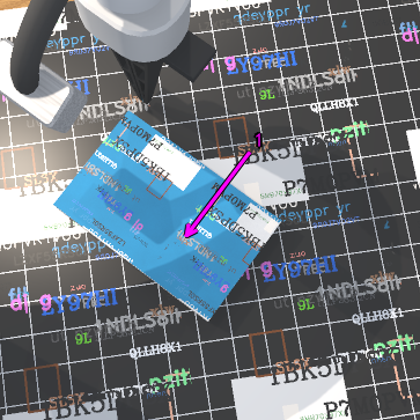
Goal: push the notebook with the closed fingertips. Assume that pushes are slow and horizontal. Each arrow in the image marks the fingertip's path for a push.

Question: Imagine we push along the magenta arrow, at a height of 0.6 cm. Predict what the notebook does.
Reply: It slides, and turns clockwise by about 20° (seen from above).
